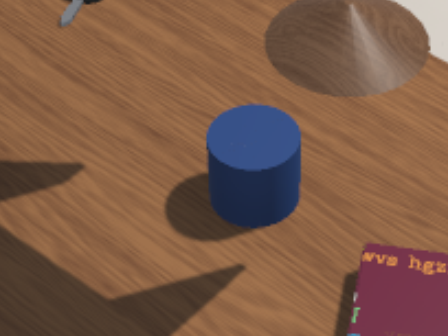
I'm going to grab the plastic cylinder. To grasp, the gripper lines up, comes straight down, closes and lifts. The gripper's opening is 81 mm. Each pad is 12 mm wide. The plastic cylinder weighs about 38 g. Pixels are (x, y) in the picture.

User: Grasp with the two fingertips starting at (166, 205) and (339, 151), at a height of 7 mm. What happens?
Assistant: It's held firmly, and lifts cleanly.
